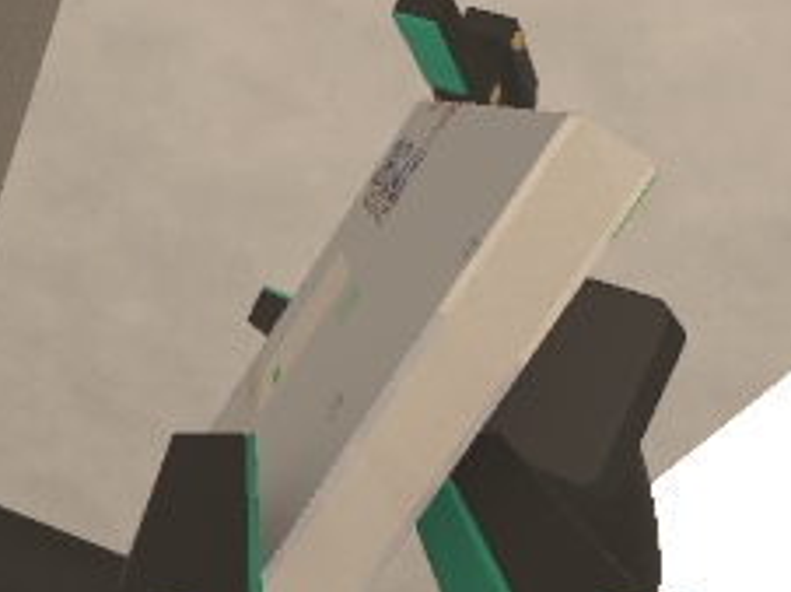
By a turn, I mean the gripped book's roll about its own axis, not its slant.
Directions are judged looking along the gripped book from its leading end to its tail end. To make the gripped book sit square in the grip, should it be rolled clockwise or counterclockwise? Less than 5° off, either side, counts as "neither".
Clockwise
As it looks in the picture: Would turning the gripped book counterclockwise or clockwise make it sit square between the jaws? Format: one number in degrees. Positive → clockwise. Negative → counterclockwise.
-31
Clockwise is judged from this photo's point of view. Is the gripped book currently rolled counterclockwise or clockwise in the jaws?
Clockwise
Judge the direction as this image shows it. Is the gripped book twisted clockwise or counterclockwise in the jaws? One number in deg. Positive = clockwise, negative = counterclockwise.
+31
